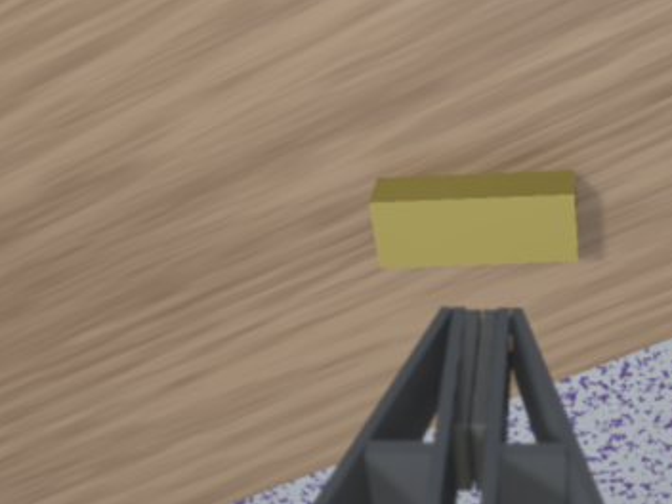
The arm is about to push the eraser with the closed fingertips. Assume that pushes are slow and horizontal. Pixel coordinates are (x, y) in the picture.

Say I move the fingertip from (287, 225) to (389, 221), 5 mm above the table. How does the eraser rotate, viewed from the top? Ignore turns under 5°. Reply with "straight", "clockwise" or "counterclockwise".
straight
